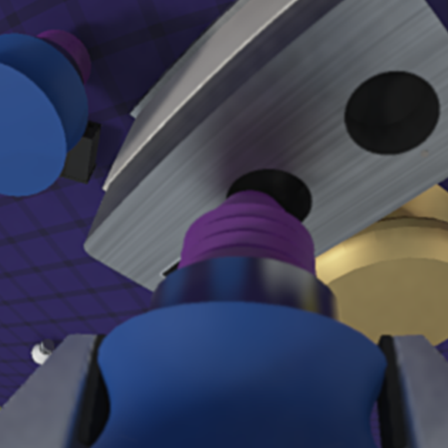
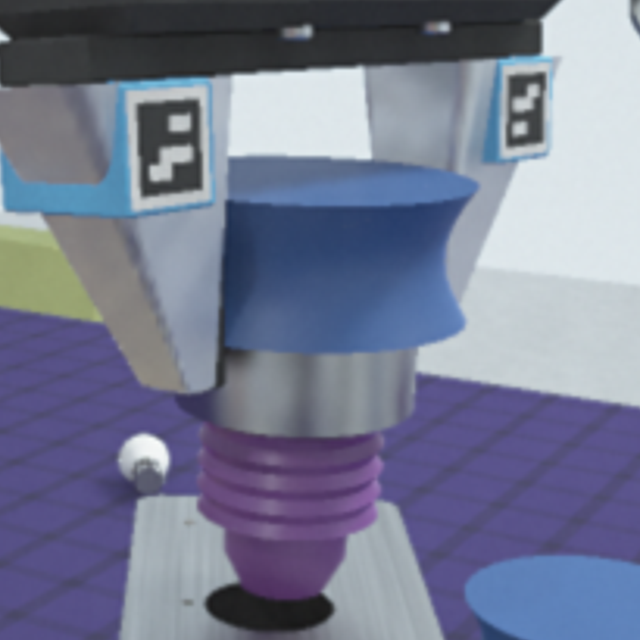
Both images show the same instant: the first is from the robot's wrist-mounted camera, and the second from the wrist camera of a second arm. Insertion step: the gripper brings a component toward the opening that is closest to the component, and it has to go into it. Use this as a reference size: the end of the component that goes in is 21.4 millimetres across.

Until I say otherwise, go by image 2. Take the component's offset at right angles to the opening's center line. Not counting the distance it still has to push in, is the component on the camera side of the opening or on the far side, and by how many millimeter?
On the far side, 4 mm.
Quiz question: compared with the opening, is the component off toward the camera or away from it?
Away from it
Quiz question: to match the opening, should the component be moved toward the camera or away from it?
Toward it
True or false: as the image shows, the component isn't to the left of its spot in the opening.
True
